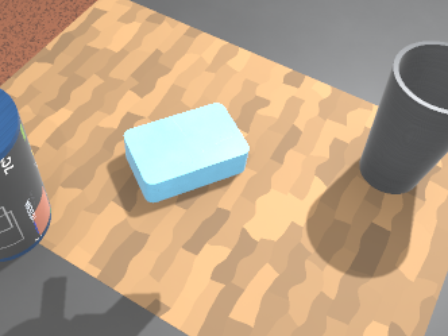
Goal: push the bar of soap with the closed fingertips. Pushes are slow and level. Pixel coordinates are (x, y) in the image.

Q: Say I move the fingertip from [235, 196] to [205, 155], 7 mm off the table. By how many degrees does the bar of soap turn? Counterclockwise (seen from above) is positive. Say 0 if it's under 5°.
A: 15
